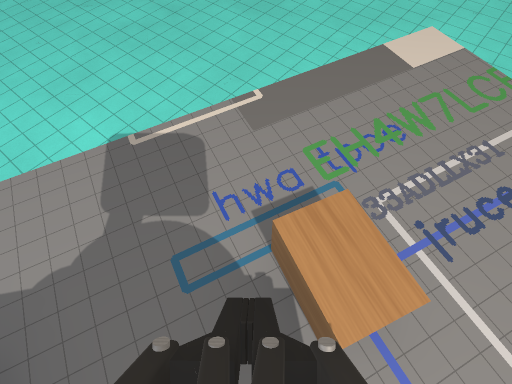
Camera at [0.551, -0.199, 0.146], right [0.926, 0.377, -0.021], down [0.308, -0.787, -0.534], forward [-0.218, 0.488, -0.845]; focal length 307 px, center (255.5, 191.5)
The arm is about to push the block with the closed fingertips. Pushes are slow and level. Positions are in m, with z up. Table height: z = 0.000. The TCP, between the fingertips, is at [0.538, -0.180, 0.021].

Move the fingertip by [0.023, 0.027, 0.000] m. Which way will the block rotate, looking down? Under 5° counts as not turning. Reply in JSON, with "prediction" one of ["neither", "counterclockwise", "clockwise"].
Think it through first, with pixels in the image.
The push goes from [249, 316] to [325, 274].
In the image, it goes mostly right.
The center of mass is at [337, 270]. Projected to the push's height, it's at [339, 266].
The push's line passes through the center of mass.
Pushing right, through the center of mass, slides it with almost no turn.
Answer: {"prediction": "neither"}

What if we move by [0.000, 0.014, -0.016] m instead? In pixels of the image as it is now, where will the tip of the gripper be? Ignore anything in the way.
[262, 292]

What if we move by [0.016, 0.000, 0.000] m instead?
[289, 333]

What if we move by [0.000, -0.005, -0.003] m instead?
[244, 330]
